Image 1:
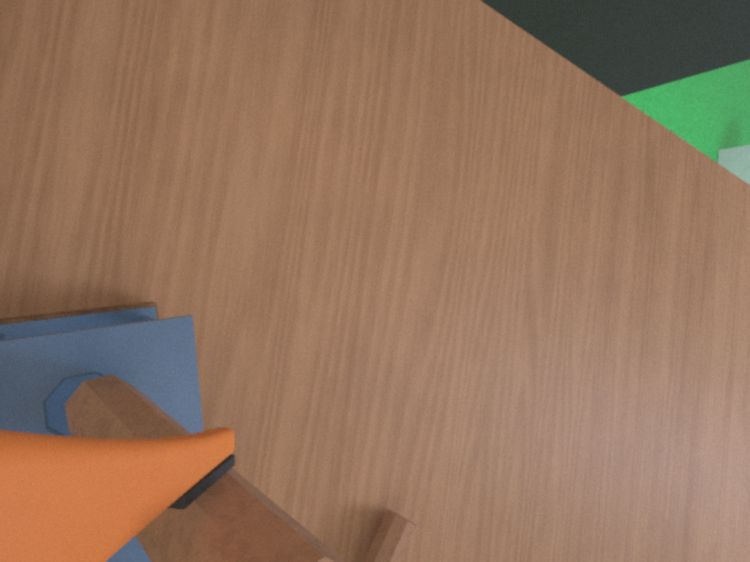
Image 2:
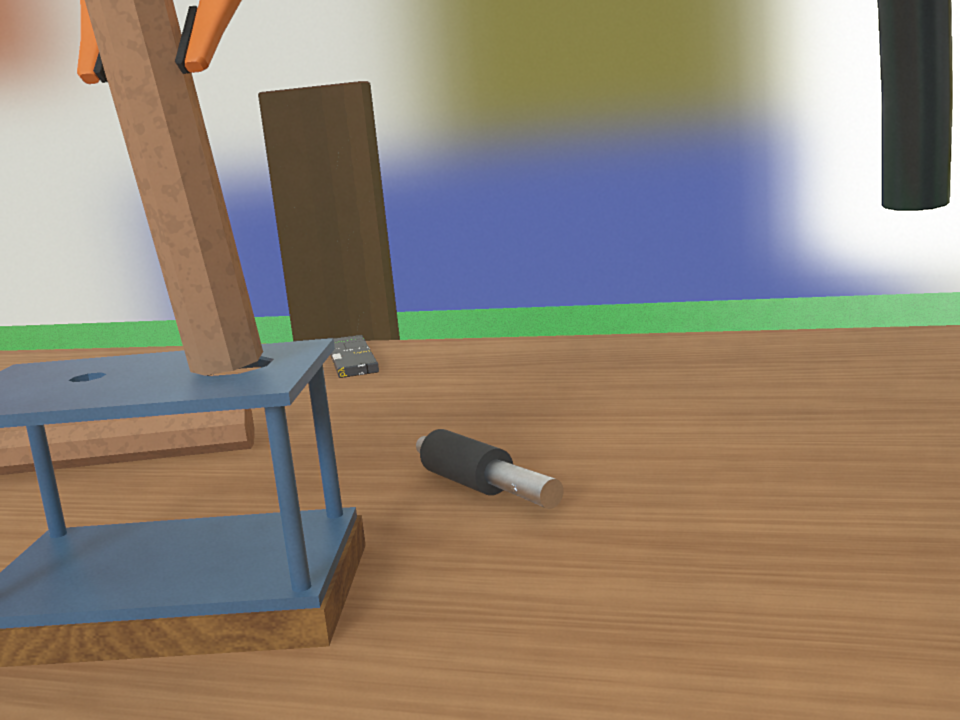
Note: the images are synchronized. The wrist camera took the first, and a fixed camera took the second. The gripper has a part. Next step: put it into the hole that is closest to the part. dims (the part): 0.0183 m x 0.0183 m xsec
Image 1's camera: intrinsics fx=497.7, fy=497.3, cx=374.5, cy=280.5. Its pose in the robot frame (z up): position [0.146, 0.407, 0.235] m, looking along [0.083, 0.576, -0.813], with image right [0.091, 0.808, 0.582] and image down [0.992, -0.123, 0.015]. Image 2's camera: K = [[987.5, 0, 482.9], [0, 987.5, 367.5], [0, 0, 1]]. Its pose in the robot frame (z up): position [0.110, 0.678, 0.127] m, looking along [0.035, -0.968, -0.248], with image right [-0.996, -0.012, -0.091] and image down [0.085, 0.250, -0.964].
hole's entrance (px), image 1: [84, 407]
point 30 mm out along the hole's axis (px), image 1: [98, 434]
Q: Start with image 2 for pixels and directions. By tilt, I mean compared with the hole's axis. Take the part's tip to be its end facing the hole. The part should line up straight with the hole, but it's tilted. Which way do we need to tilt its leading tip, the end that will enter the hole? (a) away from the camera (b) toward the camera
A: b
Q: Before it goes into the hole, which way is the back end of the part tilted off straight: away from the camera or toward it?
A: The back end is tilted 3° toward the camera.
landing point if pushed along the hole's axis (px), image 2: [228, 369]
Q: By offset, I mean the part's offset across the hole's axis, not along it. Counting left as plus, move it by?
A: -1.8 mm
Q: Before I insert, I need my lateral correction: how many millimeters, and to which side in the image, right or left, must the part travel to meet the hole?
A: 1.8 mm, right
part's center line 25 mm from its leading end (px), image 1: [125, 433]
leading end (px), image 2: [227, 361]
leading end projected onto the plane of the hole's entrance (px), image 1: [101, 405]
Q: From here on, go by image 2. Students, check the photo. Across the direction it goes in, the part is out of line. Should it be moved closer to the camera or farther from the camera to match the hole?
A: Farther
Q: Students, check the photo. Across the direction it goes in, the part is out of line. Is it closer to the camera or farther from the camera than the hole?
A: Closer
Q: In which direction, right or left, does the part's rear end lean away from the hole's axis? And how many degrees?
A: 6 degrees left
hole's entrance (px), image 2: [234, 365]
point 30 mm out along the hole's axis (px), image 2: [217, 256]
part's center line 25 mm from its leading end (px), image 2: [203, 272]
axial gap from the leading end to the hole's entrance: 2.1 mm
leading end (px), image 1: [102, 407]
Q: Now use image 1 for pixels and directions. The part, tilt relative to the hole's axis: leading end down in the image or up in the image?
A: up
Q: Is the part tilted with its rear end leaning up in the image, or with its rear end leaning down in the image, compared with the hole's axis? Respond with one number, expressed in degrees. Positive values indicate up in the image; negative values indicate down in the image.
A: -4
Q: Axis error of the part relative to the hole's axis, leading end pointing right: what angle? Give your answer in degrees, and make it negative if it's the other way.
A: -5
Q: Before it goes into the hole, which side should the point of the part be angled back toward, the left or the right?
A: It should be angled back toward the right.
